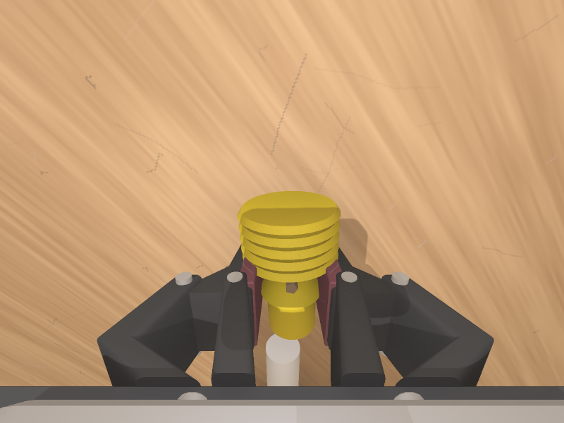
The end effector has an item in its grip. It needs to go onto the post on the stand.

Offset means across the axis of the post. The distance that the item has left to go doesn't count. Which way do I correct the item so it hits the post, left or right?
left
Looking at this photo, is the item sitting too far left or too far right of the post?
It's sitting too far right.
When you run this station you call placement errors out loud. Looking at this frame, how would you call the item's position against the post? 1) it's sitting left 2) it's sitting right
2
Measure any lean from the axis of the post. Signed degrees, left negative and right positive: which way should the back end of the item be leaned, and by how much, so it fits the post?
+2°
